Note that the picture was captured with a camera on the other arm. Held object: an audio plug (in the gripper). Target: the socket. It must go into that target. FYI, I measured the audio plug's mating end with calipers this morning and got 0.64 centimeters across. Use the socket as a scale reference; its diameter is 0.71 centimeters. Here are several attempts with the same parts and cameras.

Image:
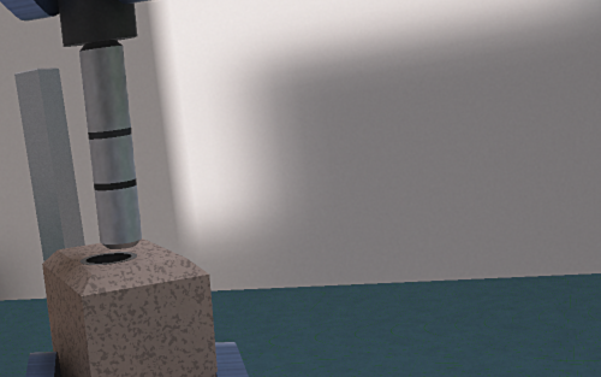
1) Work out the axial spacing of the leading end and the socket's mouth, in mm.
2.1 mm

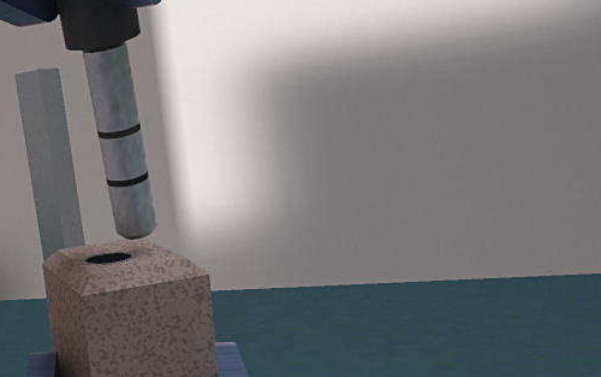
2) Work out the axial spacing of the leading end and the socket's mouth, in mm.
3.0 mm
